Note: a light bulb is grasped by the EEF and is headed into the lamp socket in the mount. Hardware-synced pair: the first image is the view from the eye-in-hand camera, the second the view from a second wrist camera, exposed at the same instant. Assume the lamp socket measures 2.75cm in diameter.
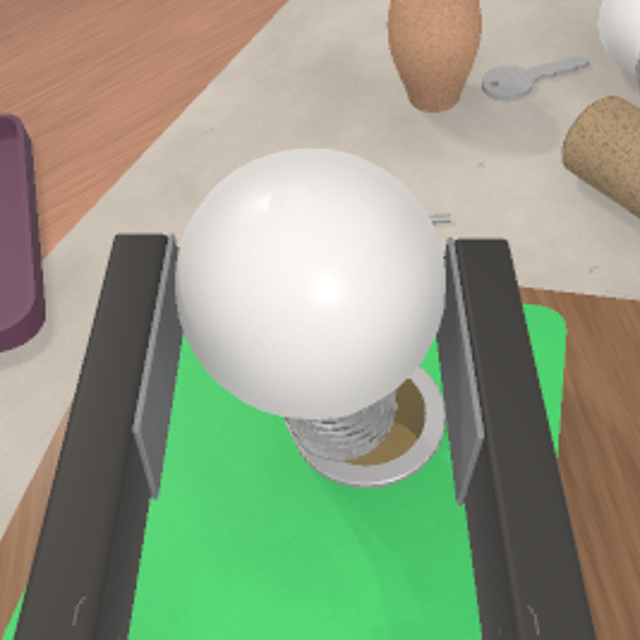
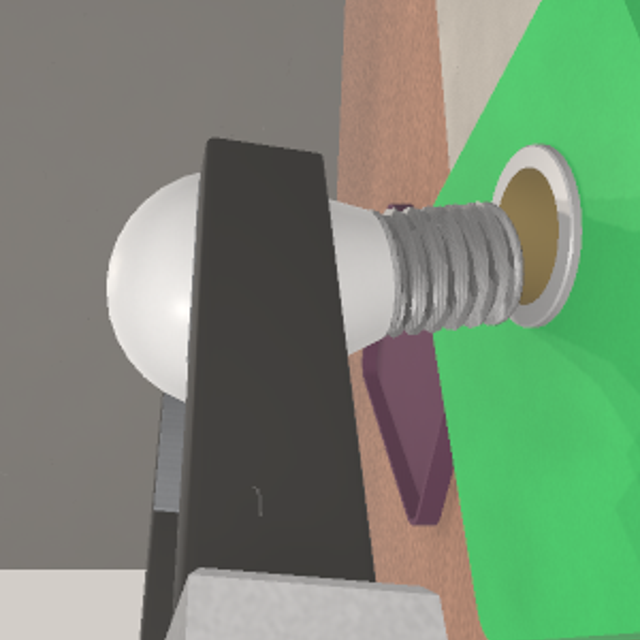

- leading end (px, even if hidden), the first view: (340, 409)
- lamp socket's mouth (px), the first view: (366, 412)
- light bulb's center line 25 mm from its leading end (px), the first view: (328, 360)
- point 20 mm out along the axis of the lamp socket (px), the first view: (360, 364)
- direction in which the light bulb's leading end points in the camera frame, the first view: [0.14, 0.54, 0.83]
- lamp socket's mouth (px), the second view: (523, 236)
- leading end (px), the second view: (492, 262)
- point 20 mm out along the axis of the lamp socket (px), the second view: (425, 234)
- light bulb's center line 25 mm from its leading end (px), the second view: (374, 274)
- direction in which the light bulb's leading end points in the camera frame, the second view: [0.99, -0.09, 0.13]
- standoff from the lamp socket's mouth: 5.1 mm
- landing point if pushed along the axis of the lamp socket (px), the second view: (516, 263)
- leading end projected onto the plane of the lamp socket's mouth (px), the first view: (342, 420)
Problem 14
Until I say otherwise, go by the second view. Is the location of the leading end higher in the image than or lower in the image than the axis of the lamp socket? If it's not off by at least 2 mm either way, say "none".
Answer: lower
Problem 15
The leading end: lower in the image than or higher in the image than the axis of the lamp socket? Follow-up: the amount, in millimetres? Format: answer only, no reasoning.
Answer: 5.4 mm lower
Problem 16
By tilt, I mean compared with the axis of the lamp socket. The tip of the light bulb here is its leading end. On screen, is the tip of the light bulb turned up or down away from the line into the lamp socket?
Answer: up
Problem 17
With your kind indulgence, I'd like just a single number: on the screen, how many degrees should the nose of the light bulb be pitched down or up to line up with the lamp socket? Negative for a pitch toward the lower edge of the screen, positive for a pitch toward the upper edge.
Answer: -6°
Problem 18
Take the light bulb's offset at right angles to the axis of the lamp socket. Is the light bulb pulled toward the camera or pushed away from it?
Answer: pushed
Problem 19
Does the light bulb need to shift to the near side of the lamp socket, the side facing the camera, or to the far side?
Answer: near
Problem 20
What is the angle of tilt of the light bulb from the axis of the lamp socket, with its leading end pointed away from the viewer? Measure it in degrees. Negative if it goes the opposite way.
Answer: 5
